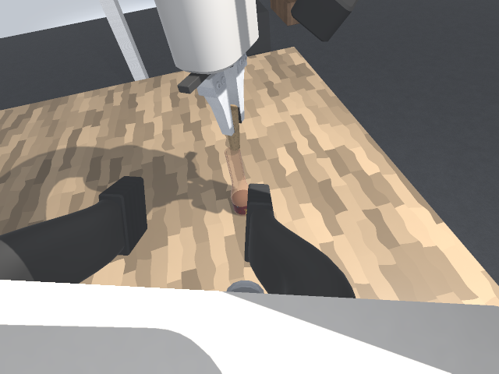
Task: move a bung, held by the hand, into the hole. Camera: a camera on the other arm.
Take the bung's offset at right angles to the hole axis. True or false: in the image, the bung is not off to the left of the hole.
True

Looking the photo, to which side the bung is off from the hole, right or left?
Right

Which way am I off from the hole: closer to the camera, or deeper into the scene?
Deeper into the scene.

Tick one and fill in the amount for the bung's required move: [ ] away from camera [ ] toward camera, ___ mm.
Toward camera, 3.2 mm

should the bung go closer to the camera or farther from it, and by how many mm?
closer to the camera, 3.2 mm
